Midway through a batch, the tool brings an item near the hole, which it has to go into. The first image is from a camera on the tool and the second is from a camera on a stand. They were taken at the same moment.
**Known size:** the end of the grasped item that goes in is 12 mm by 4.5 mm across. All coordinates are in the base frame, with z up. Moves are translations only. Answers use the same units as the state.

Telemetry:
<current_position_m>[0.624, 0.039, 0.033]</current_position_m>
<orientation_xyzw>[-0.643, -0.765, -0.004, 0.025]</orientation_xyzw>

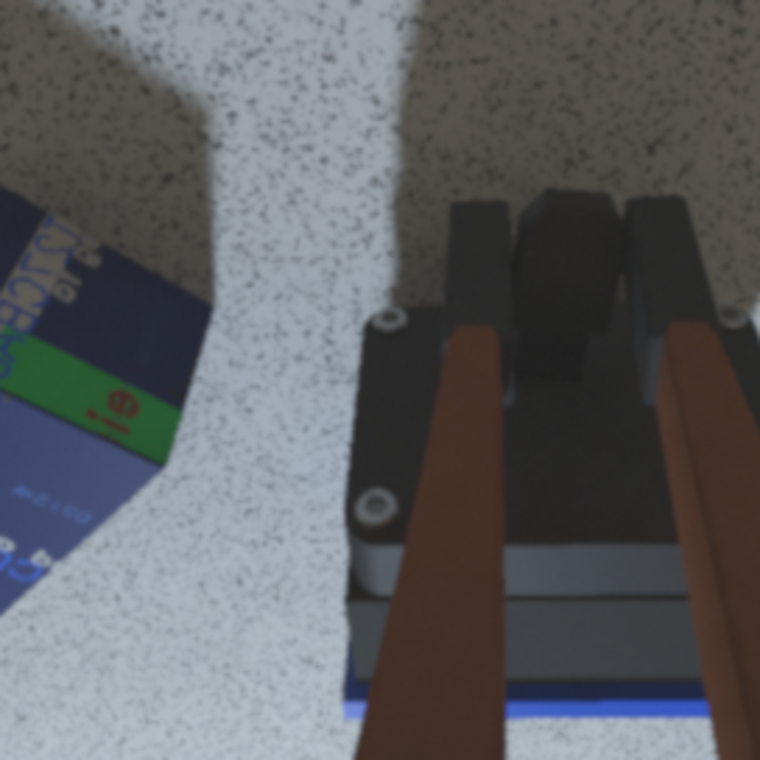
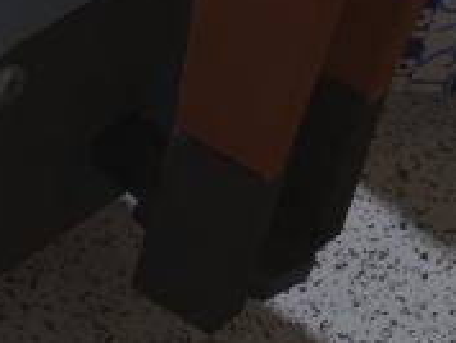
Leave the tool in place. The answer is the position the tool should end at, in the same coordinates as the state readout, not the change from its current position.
[0.624, 0.039, 0.033]
